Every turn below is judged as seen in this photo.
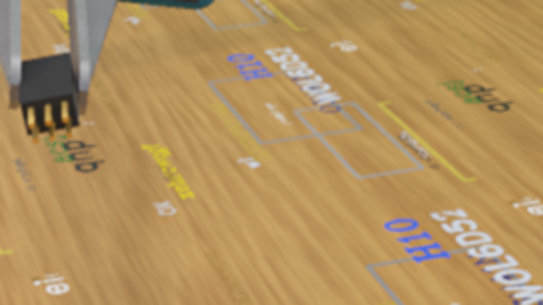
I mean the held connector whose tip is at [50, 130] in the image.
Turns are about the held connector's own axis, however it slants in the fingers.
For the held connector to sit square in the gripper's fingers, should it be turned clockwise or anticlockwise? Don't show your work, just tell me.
Clockwise
